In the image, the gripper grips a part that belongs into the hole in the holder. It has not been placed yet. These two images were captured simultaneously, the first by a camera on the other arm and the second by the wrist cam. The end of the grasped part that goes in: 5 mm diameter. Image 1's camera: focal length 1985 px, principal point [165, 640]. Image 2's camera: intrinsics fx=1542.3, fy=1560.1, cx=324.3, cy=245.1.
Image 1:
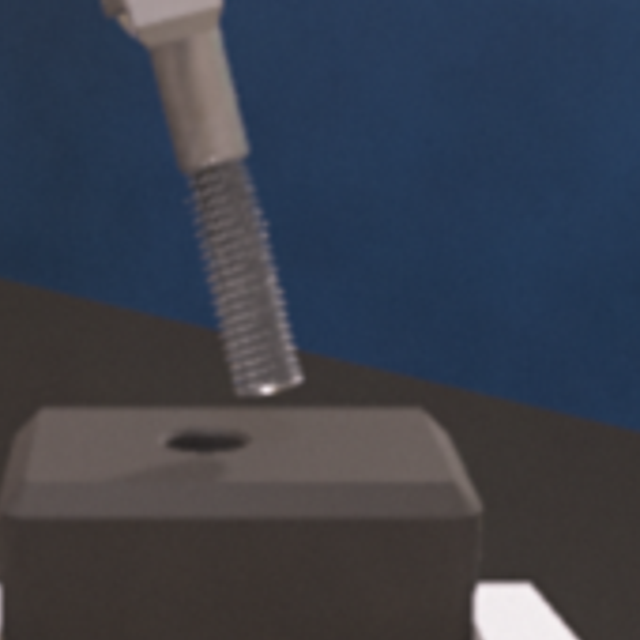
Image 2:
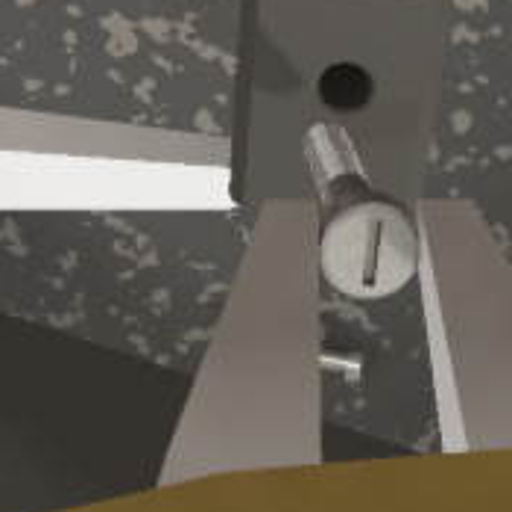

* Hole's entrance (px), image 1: [204, 439]
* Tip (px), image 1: [269, 389]
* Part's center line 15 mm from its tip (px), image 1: [217, 177]
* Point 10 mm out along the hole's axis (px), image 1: [205, 302]
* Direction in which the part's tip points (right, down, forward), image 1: [0.25, 0.94, 0.23]
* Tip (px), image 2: [325, 142]
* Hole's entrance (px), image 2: [344, 88]
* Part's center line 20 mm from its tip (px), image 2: [353, 209]
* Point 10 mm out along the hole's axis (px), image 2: [343, 138]
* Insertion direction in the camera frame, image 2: [0.02, -0.60, 0.80]
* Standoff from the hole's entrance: 4.2 mm
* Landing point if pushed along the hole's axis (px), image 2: [325, 122]
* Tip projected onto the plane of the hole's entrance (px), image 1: [268, 446]
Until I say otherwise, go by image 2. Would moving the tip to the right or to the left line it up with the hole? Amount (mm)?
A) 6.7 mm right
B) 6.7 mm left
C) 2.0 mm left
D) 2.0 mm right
D
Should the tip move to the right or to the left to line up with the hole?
Right
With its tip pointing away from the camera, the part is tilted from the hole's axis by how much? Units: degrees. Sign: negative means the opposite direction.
14.0
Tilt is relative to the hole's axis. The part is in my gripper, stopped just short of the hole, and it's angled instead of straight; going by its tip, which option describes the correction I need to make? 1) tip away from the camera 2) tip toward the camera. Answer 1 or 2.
2
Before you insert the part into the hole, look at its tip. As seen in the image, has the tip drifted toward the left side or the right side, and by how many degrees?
The left side, 8.7 degrees
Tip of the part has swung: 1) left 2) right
1
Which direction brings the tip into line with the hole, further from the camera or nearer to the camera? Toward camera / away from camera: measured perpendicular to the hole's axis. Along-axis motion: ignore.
Nearer
